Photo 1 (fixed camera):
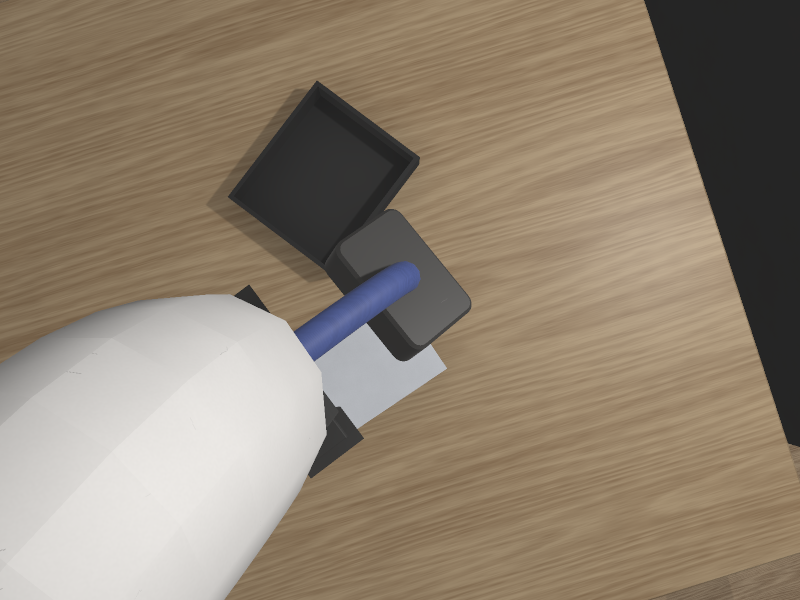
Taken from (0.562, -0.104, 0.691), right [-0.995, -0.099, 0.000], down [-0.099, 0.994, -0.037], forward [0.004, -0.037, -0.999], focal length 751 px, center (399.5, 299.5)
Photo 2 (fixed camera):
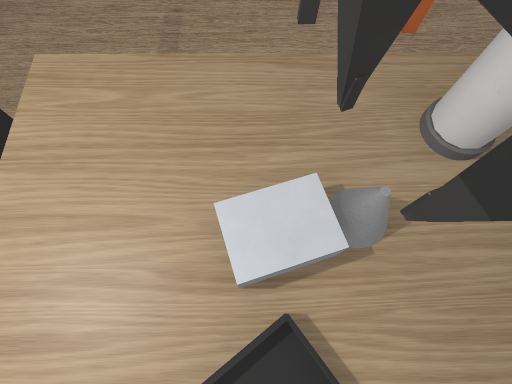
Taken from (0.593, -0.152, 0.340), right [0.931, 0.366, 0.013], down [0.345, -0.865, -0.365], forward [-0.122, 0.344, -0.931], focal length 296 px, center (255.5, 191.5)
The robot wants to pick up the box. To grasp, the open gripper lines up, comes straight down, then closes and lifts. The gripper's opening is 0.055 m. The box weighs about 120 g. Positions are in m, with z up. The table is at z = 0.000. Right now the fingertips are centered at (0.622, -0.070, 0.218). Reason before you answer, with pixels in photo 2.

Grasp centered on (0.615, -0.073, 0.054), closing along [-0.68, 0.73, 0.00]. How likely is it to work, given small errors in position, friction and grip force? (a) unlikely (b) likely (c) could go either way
Open fingertips: (290, 211) and (314, 262)
Their height above the table: 0.054 m
Way in: clear.
Between the pads: nothing. They close 0.004 m short of it.
Answer: a
